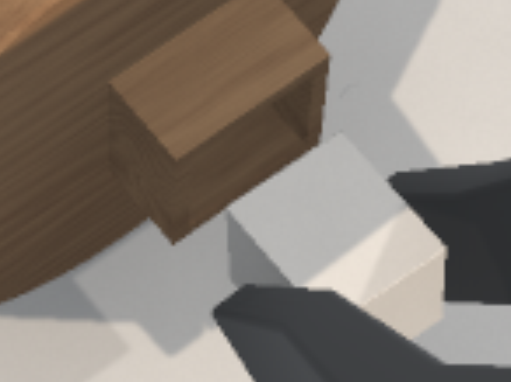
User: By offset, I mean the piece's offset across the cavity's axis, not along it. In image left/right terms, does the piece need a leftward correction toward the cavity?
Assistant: No

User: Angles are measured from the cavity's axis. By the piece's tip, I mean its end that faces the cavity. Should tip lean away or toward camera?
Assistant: toward
